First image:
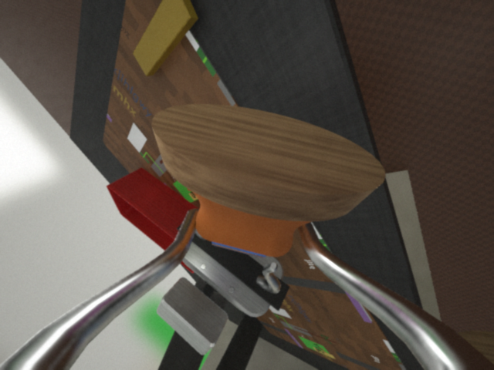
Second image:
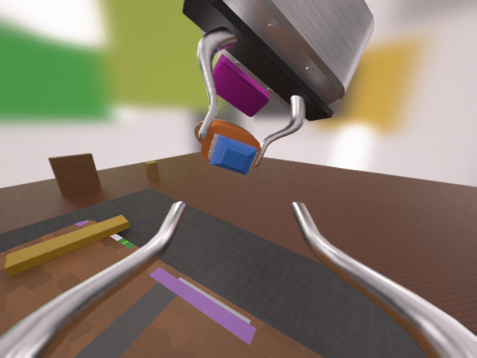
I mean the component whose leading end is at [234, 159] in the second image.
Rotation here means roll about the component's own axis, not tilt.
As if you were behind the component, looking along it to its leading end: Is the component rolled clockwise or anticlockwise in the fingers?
clockwise
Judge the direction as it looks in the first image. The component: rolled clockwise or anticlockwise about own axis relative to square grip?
clockwise
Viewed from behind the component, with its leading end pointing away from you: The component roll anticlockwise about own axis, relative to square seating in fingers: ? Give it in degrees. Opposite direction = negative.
-12
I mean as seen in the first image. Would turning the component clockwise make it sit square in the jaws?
no
